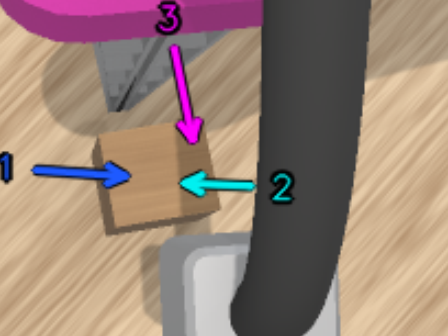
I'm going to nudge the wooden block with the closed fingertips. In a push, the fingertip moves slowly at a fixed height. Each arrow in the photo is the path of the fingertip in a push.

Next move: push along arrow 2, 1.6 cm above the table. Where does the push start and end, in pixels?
From [251, 186] to [184, 183]

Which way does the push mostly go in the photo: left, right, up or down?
left

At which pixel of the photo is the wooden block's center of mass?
[151, 180]

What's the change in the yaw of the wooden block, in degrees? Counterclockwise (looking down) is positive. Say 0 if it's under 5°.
0
